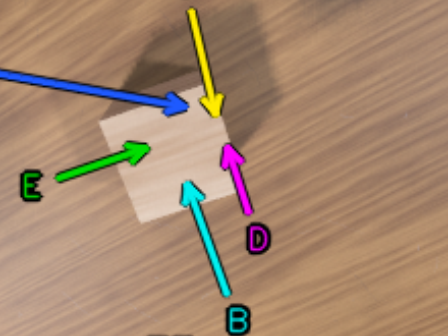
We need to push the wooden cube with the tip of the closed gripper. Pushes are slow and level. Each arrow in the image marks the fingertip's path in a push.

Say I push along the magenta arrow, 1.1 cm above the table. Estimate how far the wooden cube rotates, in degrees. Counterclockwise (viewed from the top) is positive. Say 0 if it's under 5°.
18
